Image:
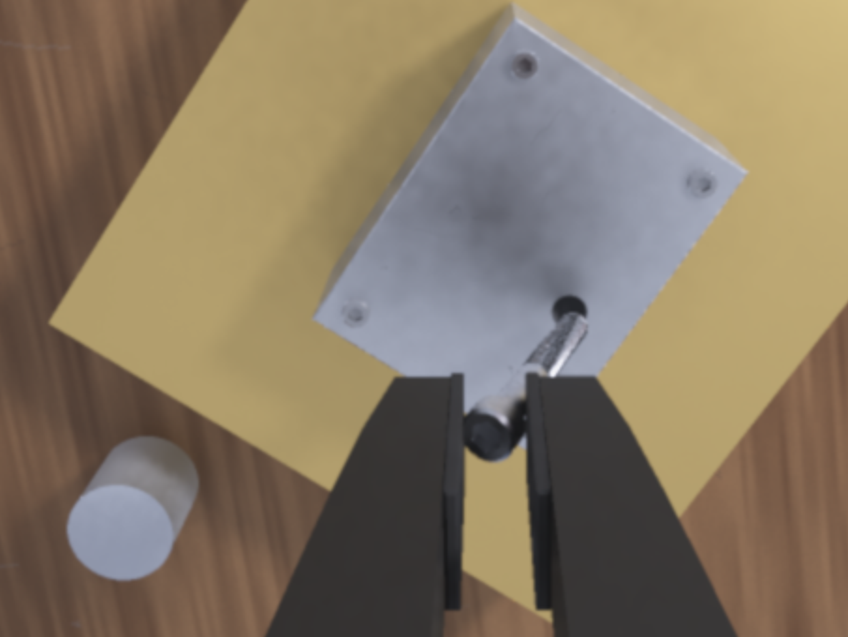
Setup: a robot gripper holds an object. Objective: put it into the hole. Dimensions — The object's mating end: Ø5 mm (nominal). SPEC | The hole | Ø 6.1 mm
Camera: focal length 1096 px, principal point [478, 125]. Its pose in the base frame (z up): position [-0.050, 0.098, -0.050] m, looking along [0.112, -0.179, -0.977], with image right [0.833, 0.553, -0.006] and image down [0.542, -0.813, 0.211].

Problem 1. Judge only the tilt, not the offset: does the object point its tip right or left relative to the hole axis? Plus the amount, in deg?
21.1° right
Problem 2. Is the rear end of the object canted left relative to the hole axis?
Yes
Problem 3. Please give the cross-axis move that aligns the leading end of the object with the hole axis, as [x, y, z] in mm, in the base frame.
[-0.3, -0.1, 0.0]
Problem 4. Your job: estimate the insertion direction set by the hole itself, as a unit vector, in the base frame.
[0.00, 0.00, -1.00]
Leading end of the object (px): [574, 326]
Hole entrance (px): [569, 312]
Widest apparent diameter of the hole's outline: 36 px
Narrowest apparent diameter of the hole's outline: 34 px
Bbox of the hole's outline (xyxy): [551, 295, 587, 329]
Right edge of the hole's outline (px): [587, 308]
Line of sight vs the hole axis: 22.3°
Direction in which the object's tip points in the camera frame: [0.37, -0.20, 0.91]
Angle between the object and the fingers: 21.5°
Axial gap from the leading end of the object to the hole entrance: 6.1 mm
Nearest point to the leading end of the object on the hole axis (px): [572, 326]
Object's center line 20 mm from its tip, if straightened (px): [585, 380]
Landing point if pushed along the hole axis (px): [571, 312]
